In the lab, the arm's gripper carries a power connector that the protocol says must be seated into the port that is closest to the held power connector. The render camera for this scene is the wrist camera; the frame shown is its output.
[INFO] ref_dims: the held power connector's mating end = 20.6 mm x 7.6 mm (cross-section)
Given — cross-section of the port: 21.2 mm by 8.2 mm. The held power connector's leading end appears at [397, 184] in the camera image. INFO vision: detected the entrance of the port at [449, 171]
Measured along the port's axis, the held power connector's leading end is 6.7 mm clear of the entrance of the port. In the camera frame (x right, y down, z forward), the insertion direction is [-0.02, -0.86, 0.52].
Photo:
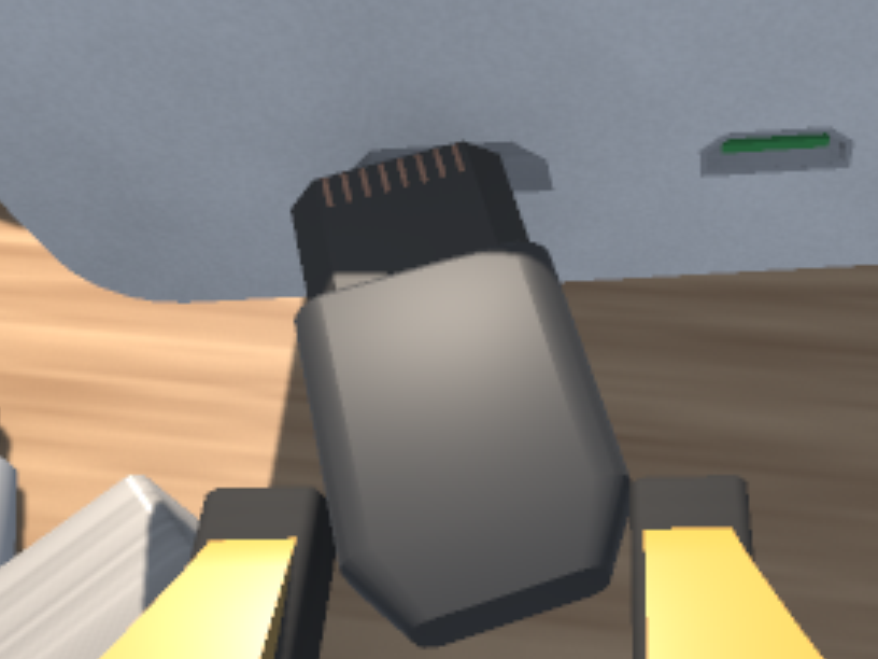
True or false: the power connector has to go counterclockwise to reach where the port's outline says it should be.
True.
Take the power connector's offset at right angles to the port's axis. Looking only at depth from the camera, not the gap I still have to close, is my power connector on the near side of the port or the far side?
It's on the near side.
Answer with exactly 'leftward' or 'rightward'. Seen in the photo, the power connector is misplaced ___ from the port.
leftward
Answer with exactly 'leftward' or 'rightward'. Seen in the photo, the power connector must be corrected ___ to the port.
rightward
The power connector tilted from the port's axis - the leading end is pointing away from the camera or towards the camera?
Away
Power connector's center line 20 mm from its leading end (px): [442, 350]
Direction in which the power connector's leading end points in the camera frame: [-0.32, -0.81, 0.50]
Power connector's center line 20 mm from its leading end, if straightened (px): [374, 362]
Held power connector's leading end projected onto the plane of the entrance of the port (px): [404, 133]
